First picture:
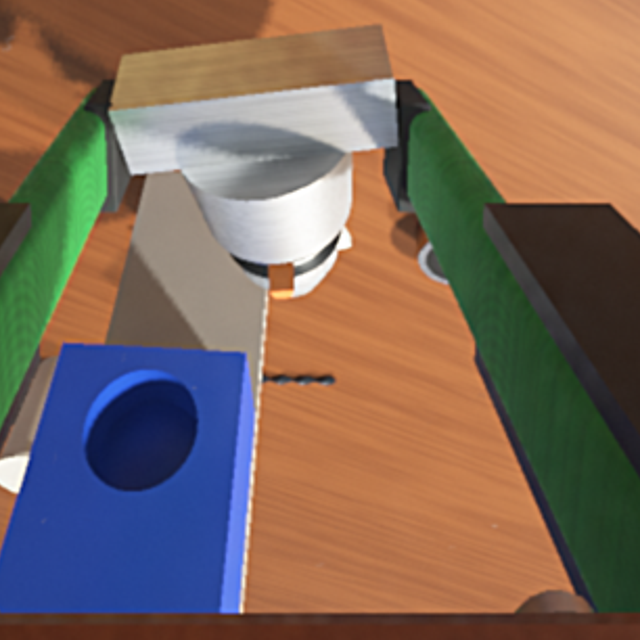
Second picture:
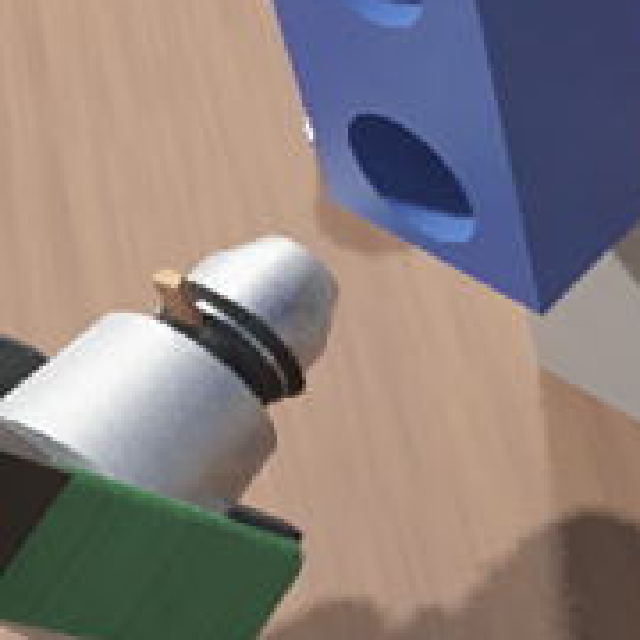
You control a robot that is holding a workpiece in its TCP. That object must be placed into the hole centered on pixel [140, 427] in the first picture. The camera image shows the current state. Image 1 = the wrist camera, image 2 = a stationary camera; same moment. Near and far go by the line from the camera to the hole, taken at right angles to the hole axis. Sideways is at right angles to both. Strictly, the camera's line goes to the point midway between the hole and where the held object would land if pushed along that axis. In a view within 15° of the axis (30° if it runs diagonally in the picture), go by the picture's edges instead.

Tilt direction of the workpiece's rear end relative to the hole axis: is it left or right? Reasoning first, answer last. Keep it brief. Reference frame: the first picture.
Leading end at (291, 269)
50 mm back along its center line: (263, 133)
If it were straight, that would be at (285, 140)
The difference has a component of 19.0 px left
At about 4.43 px/mm, that's 19.0 / 4.43 = 4.3 mm
Its rear end leans asin(4.3 / 50) = 5° that way, so its leading end points right
Answer: left

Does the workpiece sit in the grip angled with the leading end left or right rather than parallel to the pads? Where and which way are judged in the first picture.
right

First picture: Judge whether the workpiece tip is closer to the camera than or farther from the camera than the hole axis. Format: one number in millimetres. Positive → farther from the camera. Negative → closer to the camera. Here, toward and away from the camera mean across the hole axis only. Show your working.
The first picture: leading end at (291, 269), hole at (140, 427)
The second picture: leading end at (300, 269), hole at (410, 178)
Let g be the gap along the axis, d the offset away from the first picture's camera, and s the offset to the right in the first picture
s ≈ 42.7 mm
In the first picture it looks 17.3 mm out along the axis: 0.43 g + 0.87 d - 0.23 s = 17.3
In the second picture it looks 23.8 mm out along the axis: 0.91 g + 0.23 d + 0.33 s = 23.8
Solving: g = 3.2 mm, d = 29.6 mm
Answer: 29.6

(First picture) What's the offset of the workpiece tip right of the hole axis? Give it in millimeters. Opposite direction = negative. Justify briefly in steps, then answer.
Leading end at (291, 269), hole at (140, 427)
Gap along the axis ≈ 3.0 mm
Pushed straight in, it lands at (292, 275)
Its miss has a component of 174.1 px right
Scale that way ≈ 4.07 px/mm
Offset = 174.1 / 4.07 = 42.8 mm
Answer: 42.8

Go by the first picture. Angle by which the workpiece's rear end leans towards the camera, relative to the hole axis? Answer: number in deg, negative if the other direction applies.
-4

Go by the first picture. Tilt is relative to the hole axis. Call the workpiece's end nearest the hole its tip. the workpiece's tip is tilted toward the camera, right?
yes

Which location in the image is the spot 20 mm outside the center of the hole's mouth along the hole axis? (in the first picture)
(126, 385)

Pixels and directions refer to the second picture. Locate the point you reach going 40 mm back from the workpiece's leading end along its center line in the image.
(132, 446)

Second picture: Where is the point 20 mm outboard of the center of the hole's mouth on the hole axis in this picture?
(314, 260)

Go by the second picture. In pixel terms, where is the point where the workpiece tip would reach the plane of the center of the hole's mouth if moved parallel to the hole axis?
(313, 258)
